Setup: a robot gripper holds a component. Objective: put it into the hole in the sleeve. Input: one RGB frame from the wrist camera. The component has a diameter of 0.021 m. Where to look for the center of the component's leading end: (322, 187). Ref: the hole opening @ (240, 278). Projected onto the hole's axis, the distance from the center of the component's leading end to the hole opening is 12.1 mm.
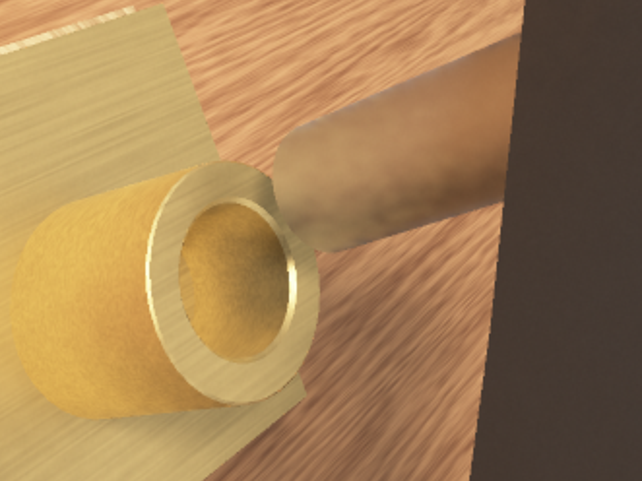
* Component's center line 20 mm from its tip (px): (409, 155)
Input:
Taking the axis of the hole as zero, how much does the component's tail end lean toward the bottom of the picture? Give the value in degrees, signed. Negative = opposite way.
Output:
-4
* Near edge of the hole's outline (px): (184, 292)
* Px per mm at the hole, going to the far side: 4.6
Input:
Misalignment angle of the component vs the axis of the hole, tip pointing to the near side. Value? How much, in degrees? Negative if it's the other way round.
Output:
-5
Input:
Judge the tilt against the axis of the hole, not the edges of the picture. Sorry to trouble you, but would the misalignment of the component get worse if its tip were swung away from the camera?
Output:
Yes
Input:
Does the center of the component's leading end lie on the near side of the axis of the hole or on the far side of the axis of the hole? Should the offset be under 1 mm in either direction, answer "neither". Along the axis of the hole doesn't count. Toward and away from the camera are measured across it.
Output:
Far side
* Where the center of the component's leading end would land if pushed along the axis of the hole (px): (270, 200)
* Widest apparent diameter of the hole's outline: 157 px
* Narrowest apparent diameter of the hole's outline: 109 px
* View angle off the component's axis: 44°
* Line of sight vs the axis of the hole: 44°
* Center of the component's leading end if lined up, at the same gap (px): (294, 267)
